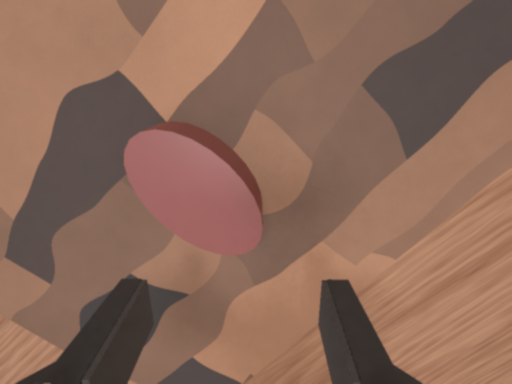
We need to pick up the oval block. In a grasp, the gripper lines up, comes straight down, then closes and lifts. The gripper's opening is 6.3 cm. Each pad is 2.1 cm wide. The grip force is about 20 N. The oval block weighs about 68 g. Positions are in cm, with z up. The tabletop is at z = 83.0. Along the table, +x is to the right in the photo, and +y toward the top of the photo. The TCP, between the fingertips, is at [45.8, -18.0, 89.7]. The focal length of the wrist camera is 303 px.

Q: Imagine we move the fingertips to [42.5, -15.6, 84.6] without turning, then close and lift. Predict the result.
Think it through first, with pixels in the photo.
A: Open fingertips: [115, 194] and [239, 194]
Their height above the table: 1.6 cm
Way in: a finger hits the oval block at [241, 223].
Answer: A finger hits the oval block on the way in.
